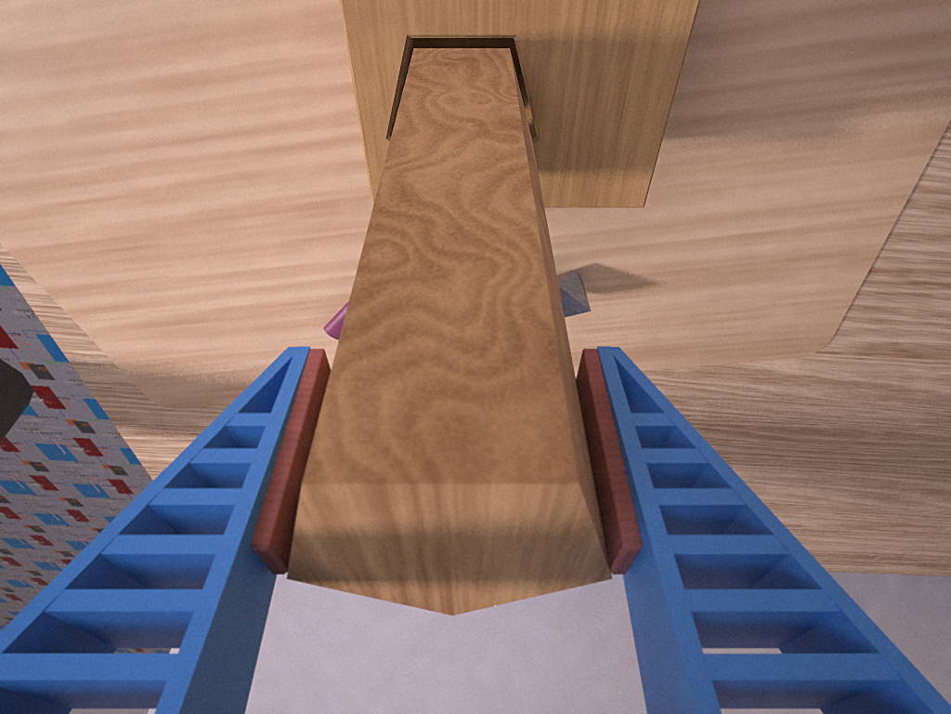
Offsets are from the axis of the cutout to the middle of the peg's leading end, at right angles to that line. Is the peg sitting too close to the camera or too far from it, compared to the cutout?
Too close
